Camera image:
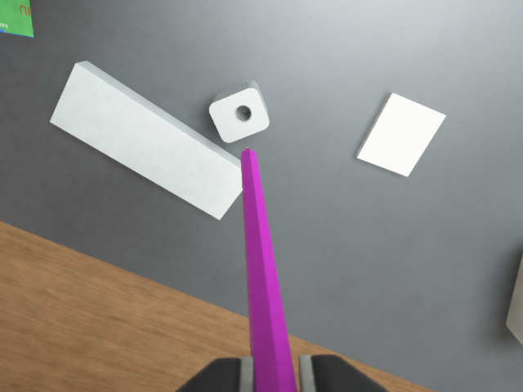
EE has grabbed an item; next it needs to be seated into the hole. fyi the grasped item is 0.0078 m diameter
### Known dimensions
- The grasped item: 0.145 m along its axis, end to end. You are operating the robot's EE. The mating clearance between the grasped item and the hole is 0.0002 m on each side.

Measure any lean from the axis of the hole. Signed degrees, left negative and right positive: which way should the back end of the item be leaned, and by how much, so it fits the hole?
-3°
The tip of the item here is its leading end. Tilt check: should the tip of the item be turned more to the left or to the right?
right
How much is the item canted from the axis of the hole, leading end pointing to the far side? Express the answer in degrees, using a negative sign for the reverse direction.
0
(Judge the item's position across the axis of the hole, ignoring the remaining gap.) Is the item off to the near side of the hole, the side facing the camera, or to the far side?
far
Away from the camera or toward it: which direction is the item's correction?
Toward the camera.
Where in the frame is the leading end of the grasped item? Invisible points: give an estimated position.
(247, 148)
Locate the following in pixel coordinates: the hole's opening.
(243, 113)
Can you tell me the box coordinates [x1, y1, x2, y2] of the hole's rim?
[235, 106, 250, 121]
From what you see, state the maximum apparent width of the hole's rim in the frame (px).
16 px
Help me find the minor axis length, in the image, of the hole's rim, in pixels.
15 px
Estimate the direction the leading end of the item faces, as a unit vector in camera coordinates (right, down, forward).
[-0.07, -0.45, 0.89]
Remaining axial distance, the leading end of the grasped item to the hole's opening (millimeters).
Can't tell exactly from nearly end-on: roughly 10 to 30 mm. A look from the side would settle it.
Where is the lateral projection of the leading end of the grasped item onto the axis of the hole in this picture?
(242, 124)
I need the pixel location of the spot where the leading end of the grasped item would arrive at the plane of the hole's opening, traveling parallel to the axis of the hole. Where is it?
(247, 135)
